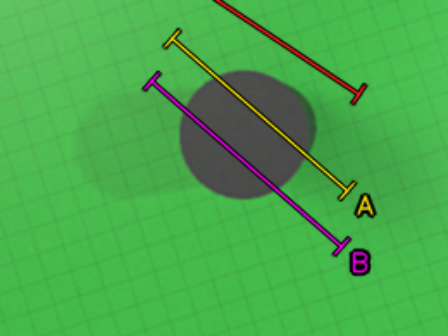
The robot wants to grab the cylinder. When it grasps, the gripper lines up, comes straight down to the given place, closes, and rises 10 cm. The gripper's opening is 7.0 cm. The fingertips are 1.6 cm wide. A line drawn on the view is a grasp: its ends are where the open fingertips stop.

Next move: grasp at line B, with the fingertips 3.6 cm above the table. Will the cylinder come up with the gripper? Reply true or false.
true
